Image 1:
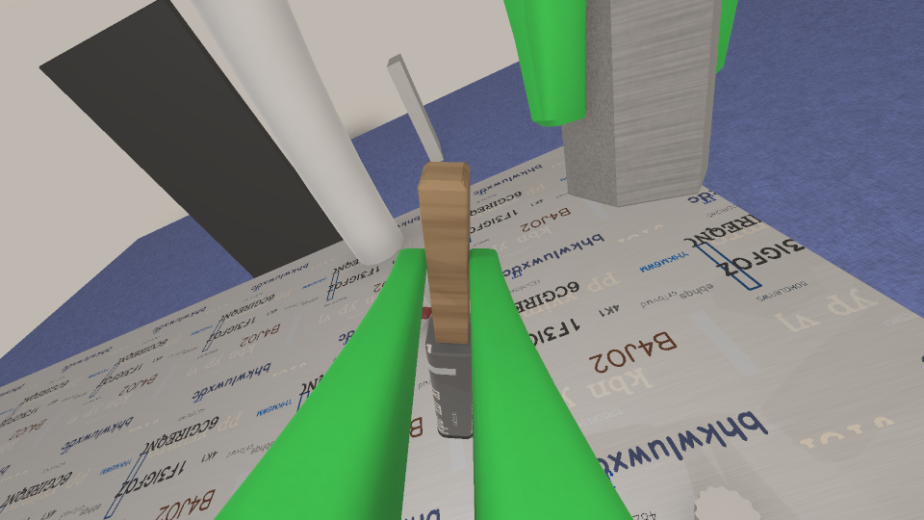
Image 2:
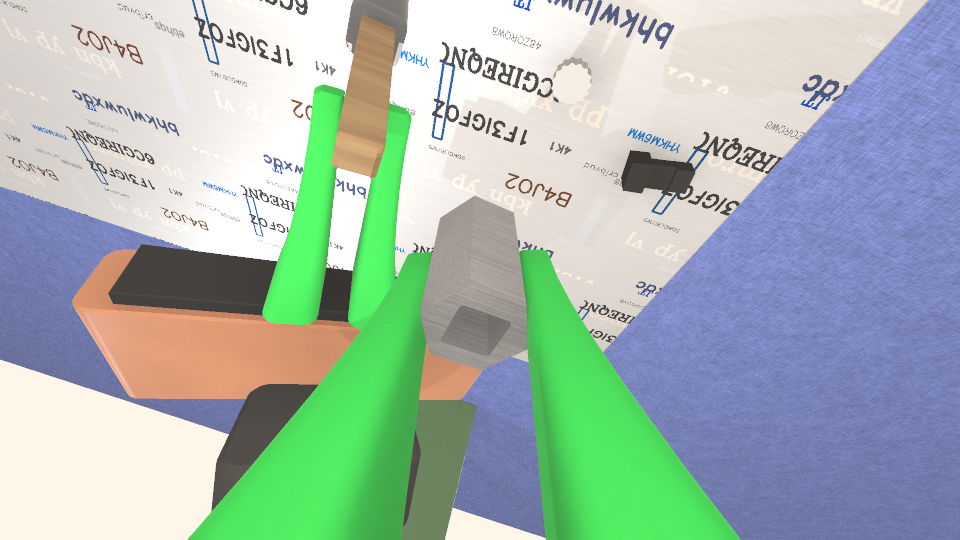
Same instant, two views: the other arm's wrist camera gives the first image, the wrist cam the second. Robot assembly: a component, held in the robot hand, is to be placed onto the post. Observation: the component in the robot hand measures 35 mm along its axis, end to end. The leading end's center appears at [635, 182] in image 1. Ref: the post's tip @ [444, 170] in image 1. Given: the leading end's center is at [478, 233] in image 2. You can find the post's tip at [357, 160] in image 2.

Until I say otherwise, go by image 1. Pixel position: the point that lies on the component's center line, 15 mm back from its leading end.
[634, 81]
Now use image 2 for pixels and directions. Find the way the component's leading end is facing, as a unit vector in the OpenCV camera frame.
[0.01, -0.59, 0.81]
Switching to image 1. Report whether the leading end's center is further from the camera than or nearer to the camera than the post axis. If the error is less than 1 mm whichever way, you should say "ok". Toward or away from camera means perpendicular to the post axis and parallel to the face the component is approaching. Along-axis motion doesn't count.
Nearer
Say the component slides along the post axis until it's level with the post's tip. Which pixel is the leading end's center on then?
[627, 202]
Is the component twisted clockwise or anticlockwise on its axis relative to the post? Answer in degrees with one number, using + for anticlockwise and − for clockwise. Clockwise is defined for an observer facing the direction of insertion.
0
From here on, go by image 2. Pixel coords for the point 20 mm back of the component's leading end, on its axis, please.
[477, 280]
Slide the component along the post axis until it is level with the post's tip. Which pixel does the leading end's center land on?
[477, 222]
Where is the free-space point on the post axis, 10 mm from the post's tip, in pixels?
[352, 194]
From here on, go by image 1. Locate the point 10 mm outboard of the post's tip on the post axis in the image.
[442, 119]
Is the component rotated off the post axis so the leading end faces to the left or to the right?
Right
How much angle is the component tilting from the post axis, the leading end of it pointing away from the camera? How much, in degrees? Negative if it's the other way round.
-14
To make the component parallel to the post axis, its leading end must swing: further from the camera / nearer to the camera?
Further
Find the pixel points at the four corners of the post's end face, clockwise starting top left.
[427, 160], [466, 161], [463, 182], [421, 181]
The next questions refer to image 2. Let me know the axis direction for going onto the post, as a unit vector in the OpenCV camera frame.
[-0.08, -0.83, 0.55]
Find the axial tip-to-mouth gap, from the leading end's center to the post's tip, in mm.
3.8
